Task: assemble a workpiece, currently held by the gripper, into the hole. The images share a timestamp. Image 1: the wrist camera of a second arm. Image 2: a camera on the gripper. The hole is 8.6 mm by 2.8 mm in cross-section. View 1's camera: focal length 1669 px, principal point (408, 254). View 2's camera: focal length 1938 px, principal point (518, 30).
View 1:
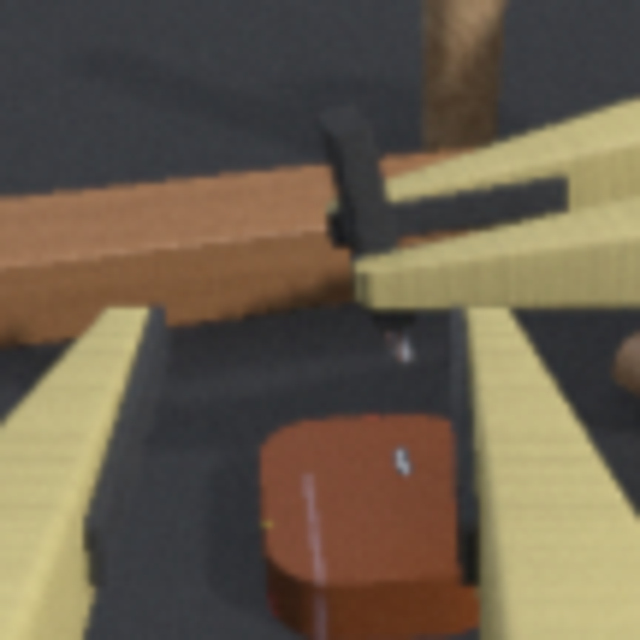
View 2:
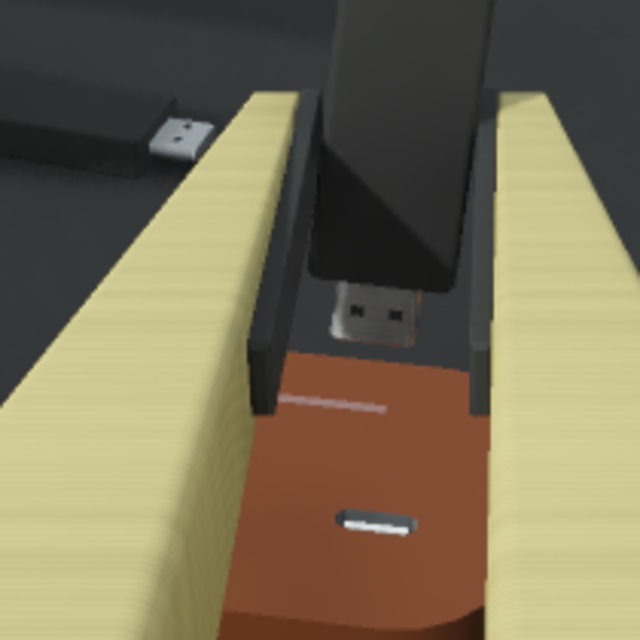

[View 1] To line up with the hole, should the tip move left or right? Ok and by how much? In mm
right, 0.8 mm

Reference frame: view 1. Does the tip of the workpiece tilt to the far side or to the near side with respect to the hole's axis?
near side

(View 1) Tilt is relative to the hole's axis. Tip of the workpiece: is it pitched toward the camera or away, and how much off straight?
Toward, 3°

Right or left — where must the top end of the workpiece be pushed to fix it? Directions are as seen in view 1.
It must be pushed to the right.

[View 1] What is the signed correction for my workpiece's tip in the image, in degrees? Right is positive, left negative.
-13°

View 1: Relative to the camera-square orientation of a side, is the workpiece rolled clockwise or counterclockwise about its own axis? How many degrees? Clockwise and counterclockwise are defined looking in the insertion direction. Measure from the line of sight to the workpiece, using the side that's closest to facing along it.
Can't tell exactly from this view: probably between 39 deg clockwise and 15 deg counterclockwise. A closer look or another angle would help.
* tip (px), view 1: (400, 351)
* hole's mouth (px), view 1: (402, 461)
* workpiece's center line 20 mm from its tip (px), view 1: (374, 247)
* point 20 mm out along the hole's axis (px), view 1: (404, 364)
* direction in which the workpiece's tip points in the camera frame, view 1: [0.21, 0.90, 0.39]
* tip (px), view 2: (373, 338)
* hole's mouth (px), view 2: (375, 521)
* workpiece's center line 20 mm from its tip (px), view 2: (397, 146)
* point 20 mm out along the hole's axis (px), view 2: (373, 366)
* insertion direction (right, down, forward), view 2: [-0.02, 0.87, 0.48]
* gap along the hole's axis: 22.7 mm
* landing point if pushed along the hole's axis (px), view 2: (376, 515)
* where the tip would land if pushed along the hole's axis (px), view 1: (398, 461)

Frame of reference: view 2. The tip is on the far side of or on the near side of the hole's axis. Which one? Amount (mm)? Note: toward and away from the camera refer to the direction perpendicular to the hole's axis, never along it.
far side, 0.8 mm

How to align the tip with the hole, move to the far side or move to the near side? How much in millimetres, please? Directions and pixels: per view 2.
near side, 0.8 mm
